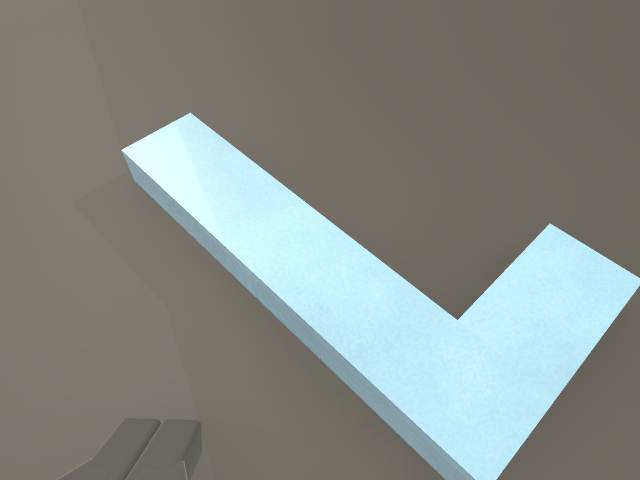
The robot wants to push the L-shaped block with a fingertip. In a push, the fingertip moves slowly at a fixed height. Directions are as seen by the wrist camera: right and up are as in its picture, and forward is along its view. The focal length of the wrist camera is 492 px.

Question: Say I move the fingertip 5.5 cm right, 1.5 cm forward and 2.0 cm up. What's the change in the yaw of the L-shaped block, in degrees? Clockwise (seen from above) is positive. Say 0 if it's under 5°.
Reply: -16
